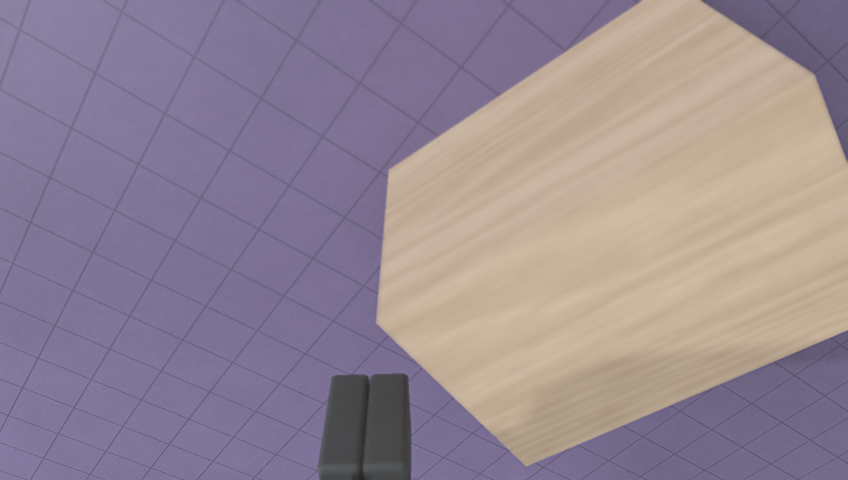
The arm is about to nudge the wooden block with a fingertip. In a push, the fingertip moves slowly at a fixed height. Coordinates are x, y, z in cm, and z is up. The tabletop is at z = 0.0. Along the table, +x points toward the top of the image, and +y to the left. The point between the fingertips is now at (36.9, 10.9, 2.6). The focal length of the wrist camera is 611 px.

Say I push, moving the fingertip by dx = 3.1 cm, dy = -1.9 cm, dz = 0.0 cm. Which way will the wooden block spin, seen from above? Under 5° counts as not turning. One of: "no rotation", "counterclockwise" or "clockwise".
clockwise

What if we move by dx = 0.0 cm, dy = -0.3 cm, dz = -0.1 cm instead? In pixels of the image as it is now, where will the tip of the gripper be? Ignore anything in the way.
(392, 400)

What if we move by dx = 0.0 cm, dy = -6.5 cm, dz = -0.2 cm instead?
(753, 392)

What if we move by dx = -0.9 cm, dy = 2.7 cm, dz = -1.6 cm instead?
(243, 374)

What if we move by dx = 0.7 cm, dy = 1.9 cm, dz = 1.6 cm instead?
(227, 467)
